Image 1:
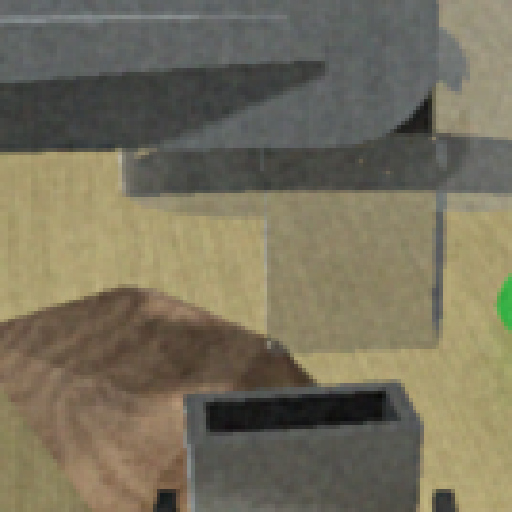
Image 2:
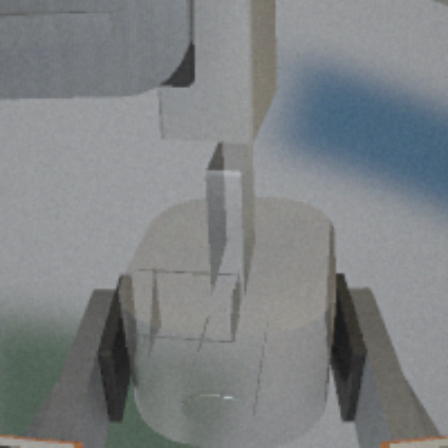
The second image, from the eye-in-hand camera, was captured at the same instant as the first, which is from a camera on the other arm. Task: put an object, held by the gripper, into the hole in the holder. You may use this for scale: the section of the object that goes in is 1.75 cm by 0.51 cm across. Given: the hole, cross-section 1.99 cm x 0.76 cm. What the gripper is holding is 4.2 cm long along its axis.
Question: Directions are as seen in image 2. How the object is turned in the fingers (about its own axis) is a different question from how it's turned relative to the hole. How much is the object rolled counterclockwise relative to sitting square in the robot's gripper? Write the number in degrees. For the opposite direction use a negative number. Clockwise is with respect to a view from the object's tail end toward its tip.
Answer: 8
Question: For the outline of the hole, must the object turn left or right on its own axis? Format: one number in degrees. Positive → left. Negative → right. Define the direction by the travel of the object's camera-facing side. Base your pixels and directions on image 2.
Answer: 4
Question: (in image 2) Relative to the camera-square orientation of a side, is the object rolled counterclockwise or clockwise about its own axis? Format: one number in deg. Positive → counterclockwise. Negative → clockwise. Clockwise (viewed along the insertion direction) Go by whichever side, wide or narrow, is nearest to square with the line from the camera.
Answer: 8
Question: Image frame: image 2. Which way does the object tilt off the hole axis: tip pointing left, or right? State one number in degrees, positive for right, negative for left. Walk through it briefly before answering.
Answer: Tip at [230, 149]
30 mm back along its center line: [236, 309]
If it were straight, that would be at [233, 308]
The difference has a component of 2.3 px right
At about 5.68 px/mm, that's 2.3 / 5.68 = 0.4 mm
Its tail end leans asin(0.4 / 30) = 1° that way, so its tip points left
Final answer: -1
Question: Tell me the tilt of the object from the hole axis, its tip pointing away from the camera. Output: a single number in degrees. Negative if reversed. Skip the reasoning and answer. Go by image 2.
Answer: 0
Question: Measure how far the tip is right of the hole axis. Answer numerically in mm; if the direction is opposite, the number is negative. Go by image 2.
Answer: 0.7
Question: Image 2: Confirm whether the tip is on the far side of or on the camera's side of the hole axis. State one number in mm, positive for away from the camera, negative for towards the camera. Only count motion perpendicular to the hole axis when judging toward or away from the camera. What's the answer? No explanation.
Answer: 5.3
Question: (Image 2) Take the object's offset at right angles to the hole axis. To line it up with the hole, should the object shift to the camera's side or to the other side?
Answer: the camera's side
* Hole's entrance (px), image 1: [300, 411]
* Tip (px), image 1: [352, 342]
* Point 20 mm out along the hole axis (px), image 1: [299, 231]
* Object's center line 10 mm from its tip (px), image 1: [353, 250]
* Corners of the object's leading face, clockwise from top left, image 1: [270, 336], [427, 330], [436, 348], [273, 355]
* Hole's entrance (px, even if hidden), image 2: [224, 112]
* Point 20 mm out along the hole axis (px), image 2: [228, 236]
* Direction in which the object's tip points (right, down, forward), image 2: [-0.05, -0.93, -0.36]
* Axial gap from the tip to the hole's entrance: 7.8 mm
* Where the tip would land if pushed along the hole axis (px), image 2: [229, 101]
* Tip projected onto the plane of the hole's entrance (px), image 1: [351, 409]
